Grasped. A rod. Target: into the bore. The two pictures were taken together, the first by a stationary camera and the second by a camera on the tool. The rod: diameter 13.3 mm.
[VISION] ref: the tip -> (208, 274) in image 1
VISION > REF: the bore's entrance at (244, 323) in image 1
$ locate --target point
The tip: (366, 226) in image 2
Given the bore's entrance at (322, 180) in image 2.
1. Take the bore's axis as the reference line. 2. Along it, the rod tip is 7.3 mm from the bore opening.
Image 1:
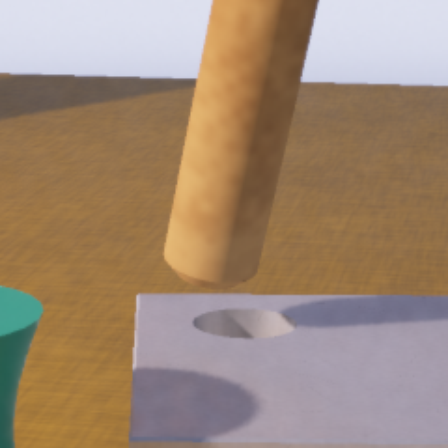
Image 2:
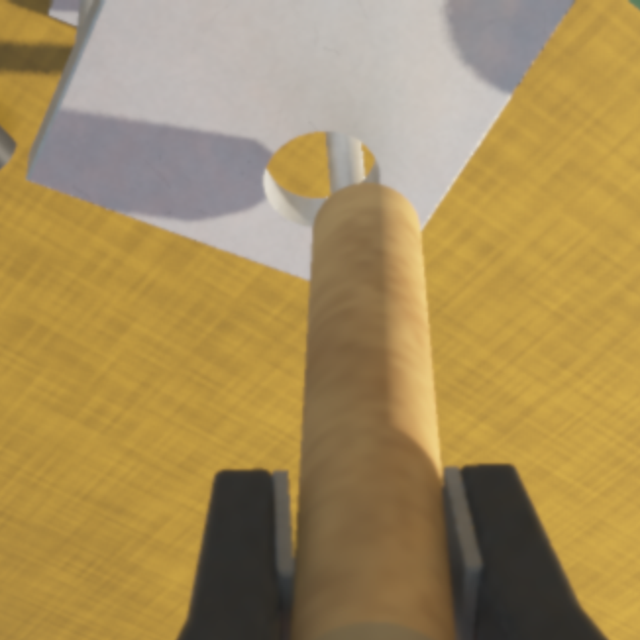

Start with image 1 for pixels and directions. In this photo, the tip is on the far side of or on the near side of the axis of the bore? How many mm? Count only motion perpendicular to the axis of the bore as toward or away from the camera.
Near side, 0.9 mm
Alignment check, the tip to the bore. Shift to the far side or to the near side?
Far side
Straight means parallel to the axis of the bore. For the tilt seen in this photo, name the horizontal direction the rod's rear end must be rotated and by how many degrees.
Left, 10°
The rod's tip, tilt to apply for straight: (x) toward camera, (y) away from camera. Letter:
x
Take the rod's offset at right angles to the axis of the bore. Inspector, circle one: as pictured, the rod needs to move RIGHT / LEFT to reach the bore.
Right
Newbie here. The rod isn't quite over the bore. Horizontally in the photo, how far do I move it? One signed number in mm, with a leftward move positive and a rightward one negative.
-5.3 mm
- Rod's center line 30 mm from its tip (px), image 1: (251, 66)
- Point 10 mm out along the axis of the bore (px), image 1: (246, 254)
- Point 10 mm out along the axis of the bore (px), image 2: (326, 229)
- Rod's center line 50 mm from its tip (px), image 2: (369, 442)
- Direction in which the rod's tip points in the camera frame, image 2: [0.05, -0.56, 0.82]
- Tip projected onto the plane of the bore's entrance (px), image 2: (362, 191)
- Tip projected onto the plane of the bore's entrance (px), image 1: (206, 324)
